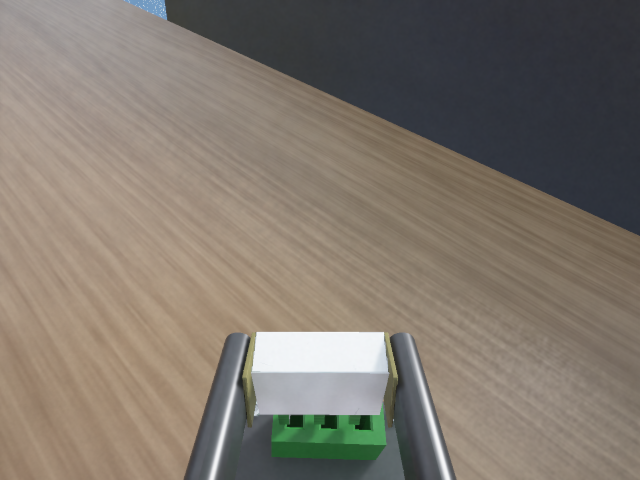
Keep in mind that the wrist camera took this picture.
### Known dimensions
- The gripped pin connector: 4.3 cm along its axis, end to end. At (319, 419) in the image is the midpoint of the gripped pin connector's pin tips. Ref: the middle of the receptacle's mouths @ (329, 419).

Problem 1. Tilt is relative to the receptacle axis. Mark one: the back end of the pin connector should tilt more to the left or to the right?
right
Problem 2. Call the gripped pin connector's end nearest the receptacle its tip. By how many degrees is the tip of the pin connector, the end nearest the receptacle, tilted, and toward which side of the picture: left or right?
6° to the right
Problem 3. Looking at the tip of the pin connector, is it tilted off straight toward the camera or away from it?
Toward
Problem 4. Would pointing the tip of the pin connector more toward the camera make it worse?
Yes
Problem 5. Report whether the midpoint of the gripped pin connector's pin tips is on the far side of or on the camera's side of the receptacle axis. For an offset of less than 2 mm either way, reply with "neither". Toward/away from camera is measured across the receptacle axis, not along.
neither
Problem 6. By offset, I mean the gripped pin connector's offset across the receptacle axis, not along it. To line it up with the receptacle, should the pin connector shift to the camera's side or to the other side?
the other side
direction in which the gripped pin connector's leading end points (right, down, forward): [-0.01, 0.73, 0.68]
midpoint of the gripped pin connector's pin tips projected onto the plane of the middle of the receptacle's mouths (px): (318, 420)
